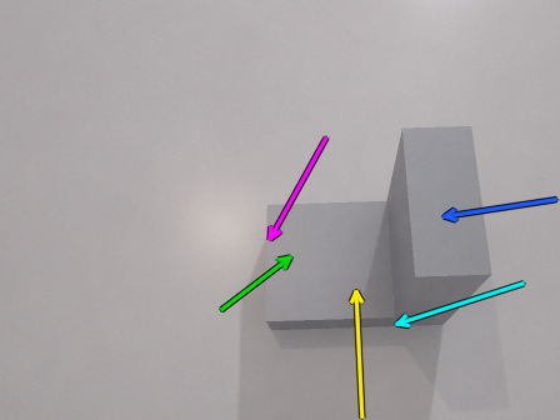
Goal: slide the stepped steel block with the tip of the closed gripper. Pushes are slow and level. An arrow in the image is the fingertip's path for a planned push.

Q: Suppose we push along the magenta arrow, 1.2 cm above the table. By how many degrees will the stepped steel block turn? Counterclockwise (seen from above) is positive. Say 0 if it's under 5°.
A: 31
